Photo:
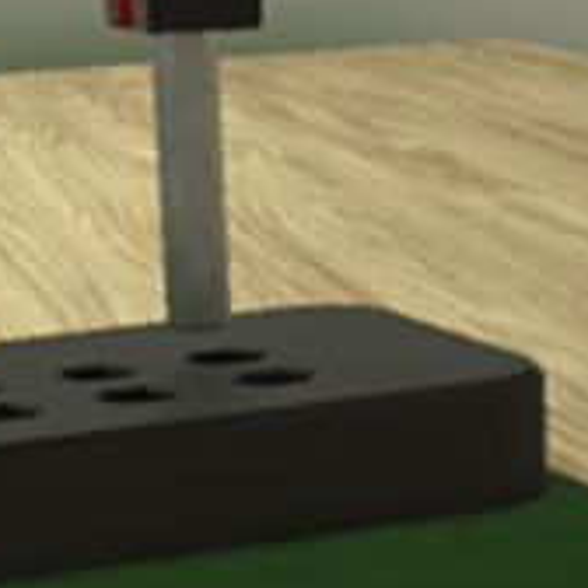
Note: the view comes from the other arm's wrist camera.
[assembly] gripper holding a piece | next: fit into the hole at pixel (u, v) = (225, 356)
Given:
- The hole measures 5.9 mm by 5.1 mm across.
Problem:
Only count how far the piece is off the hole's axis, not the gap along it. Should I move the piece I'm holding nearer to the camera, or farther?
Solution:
I should move it nearer.
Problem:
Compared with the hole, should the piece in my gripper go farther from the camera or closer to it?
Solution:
It should go closer to the camera.
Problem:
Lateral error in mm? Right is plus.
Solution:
-1.8 mm
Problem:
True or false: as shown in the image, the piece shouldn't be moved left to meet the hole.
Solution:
True
